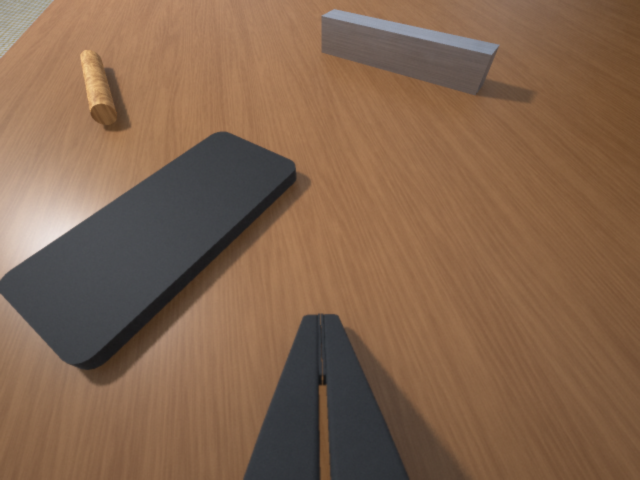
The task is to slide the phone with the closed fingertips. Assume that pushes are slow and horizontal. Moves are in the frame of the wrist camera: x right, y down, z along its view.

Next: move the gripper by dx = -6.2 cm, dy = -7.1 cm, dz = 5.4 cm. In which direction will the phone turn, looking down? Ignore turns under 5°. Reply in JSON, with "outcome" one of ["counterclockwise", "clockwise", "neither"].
{"outcome": "counterclockwise"}
